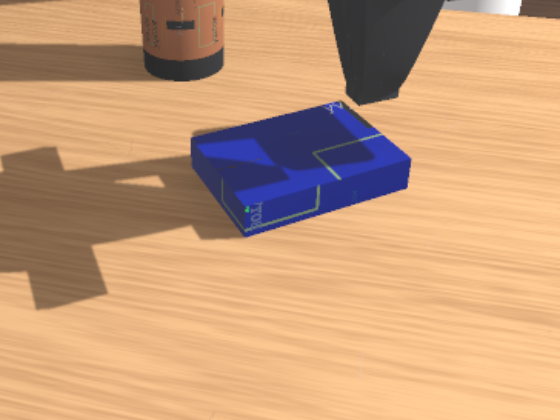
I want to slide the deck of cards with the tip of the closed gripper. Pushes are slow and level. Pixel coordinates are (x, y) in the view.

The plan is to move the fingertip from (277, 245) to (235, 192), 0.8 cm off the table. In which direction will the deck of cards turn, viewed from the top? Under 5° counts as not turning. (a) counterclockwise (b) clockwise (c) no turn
b
